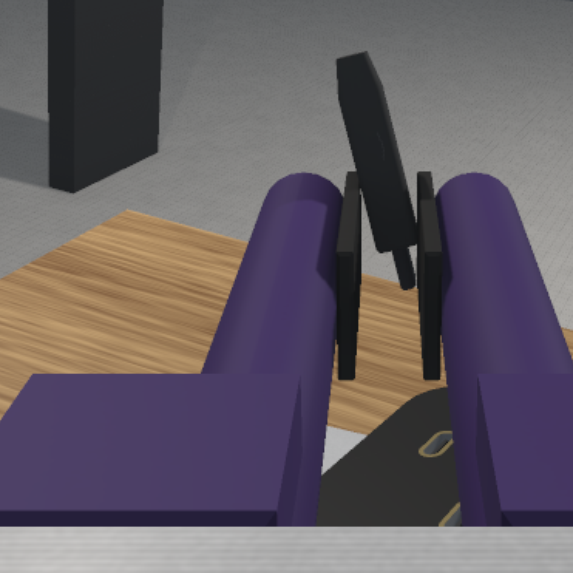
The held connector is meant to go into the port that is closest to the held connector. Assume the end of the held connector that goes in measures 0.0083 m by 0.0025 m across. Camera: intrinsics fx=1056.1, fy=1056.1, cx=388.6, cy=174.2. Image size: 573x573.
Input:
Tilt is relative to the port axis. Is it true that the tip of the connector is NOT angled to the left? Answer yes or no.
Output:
yes

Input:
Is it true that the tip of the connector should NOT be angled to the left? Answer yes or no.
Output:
no

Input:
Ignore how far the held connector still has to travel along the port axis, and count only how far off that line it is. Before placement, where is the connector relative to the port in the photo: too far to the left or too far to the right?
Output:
It's too far to the left.

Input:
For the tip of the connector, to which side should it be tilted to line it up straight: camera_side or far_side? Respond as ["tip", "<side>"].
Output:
["tip", "far_side"]

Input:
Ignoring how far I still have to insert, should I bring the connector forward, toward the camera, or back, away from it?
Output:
I should bring it forward.

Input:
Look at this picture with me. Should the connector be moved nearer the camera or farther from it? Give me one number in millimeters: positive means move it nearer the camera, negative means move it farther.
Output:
+2.1 mm

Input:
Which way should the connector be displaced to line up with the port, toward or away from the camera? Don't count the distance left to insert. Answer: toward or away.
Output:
toward
